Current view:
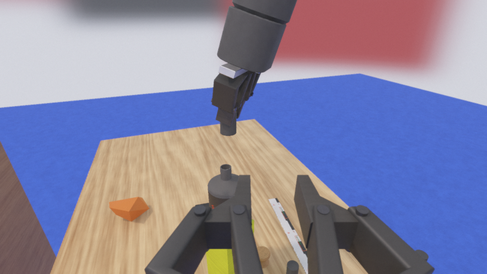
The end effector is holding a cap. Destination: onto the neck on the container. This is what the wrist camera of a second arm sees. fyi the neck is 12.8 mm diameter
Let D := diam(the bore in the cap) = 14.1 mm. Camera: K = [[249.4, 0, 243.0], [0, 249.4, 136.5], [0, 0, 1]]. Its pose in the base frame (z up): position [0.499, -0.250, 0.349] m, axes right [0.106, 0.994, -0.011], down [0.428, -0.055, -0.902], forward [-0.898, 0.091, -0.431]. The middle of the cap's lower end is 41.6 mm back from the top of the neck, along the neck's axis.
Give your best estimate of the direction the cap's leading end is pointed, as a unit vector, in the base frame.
[0.02, -0.03, -1.00]
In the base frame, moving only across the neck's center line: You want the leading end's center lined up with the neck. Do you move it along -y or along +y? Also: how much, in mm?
-y, 4.6 mm
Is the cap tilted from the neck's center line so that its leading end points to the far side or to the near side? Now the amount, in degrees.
Near side, 1°
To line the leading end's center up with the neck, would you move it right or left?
Left
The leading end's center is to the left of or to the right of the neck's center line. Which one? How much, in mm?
Right, 4.6 mm
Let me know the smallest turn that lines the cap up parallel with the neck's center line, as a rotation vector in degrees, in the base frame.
[2, 1, 0]
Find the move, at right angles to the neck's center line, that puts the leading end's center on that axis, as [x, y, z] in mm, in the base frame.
[1.0, -4.6, 0.0]
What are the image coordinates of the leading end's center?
(228, 132)
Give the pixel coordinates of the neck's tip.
(225, 166)
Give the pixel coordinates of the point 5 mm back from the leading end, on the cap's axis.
(228, 128)
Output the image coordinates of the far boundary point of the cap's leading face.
(228, 129)
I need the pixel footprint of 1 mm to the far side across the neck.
0.5
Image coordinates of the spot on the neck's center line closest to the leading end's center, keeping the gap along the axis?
(224, 133)
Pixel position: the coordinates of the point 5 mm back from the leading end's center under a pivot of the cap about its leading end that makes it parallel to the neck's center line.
(228, 128)
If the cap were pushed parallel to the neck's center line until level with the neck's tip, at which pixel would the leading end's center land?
(229, 166)
